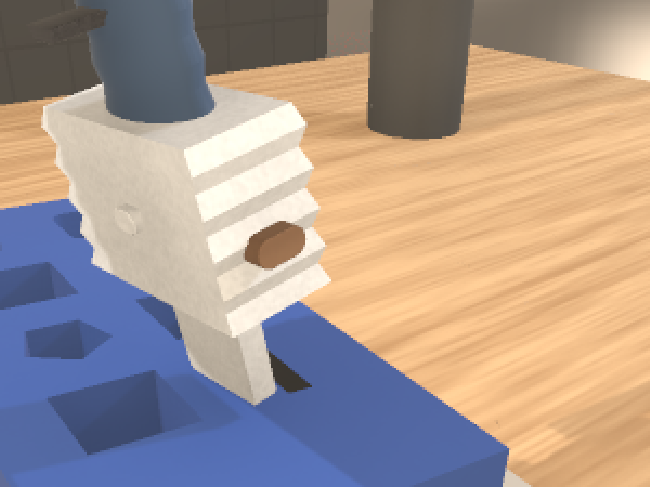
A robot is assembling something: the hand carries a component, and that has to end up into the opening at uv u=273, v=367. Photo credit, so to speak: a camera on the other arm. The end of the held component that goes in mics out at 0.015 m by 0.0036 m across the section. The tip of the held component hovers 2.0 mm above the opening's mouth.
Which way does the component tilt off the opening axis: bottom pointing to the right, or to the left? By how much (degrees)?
right, 11 degrees
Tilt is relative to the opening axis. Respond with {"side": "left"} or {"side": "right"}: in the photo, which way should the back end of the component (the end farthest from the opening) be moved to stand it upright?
{"side": "right"}
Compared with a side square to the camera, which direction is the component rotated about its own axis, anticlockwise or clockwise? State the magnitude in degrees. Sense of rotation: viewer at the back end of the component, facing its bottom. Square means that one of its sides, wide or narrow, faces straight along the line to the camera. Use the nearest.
anticlockwise, 29 degrees
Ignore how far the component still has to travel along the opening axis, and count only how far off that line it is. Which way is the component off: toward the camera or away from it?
Toward the camera, 7 mm.
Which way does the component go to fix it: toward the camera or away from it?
Away from the camera, 7 mm.
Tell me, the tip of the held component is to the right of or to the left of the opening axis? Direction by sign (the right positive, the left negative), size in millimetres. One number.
-6
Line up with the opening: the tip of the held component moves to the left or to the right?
right
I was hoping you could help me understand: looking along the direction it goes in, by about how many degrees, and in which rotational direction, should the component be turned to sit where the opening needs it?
8° clockwise
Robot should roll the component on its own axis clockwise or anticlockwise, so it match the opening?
clockwise
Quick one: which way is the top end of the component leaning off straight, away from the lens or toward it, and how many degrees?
Toward the lens, 4°
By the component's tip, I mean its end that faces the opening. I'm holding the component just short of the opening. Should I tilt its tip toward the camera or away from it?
Toward the camera.
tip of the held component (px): (233, 380)
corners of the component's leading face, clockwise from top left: (194, 369), (213, 357), (274, 392), (254, 405)
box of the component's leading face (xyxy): [194, 357, 274, 405]
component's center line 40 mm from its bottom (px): (150, 71)
